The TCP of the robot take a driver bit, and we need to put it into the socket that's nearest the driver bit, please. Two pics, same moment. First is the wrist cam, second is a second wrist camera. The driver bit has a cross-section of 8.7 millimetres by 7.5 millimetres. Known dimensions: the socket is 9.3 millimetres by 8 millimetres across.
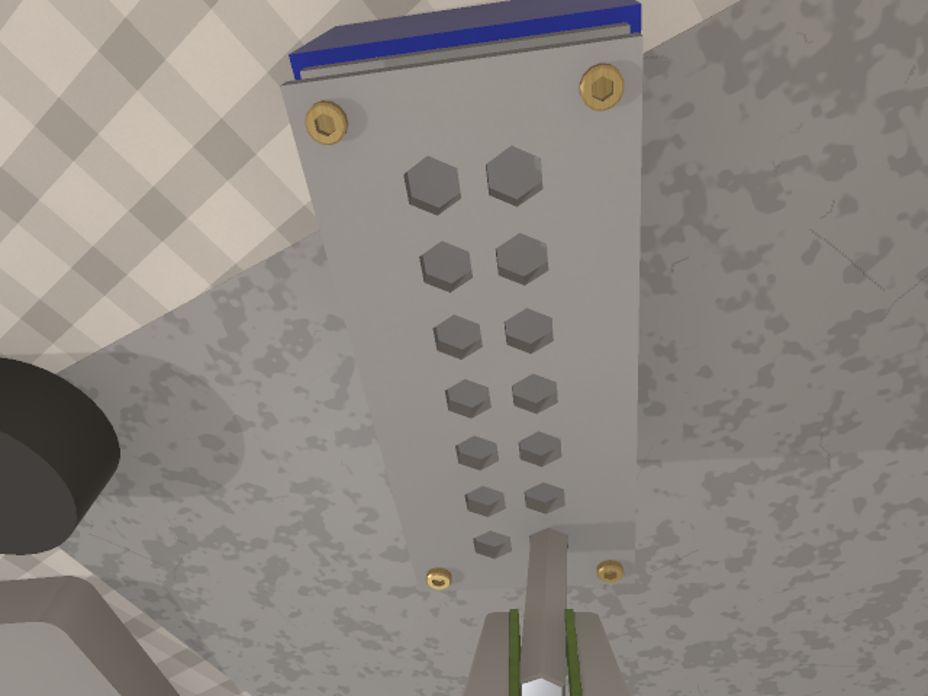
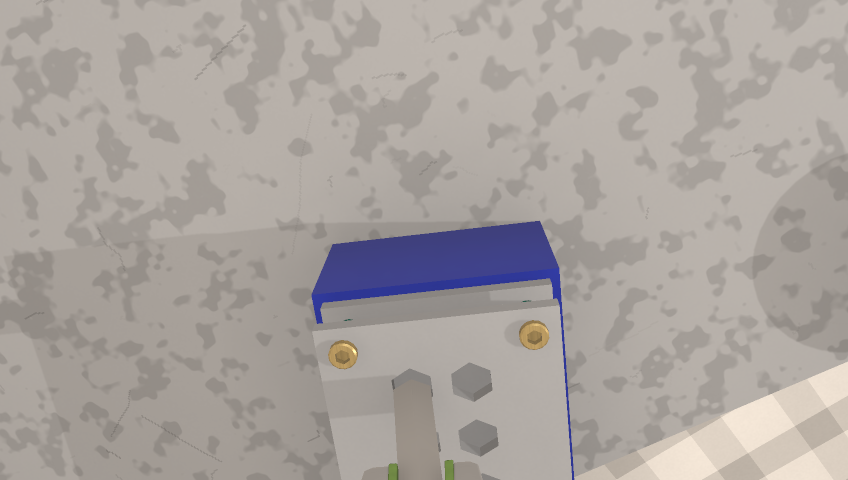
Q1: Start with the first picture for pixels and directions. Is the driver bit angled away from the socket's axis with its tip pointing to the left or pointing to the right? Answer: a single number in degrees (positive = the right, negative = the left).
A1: 4.8
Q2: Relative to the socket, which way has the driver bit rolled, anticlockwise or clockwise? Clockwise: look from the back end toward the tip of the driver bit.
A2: clockwise
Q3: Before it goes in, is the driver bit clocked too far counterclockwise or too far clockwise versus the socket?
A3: clockwise
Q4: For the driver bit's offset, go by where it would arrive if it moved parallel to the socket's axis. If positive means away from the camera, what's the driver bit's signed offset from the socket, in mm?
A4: -1.0 mm
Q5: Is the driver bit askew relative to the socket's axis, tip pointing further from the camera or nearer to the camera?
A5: further
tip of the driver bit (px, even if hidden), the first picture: (549, 541)
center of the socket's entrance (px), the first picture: (549, 542)
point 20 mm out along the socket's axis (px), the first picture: (555, 627)
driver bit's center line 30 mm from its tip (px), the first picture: (543, 663)
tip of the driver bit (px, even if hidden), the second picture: (412, 394)
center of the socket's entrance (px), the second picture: (412, 388)
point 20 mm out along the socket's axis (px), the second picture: (408, 447)
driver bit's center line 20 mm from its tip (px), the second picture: (419, 466)
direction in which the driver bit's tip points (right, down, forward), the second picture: [-0.08, -0.46, 0.89]
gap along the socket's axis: 0.07 cm
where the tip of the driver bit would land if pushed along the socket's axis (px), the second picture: (412, 392)
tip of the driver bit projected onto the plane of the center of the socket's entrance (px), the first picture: (549, 539)
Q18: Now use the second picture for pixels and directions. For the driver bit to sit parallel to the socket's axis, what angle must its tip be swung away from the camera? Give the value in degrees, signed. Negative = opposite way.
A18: 7.6
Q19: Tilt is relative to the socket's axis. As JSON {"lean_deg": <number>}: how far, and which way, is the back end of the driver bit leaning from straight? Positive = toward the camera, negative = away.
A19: {"lean_deg": -7.6}
